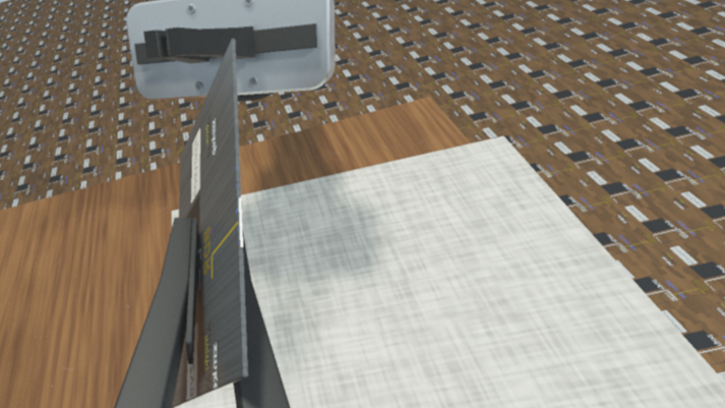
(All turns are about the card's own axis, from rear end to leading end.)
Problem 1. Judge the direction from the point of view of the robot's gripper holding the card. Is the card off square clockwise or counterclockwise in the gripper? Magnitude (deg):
Clockwise, 19°
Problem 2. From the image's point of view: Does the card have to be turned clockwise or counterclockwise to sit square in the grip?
Counterclockwise
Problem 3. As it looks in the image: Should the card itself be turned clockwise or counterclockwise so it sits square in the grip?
Counterclockwise
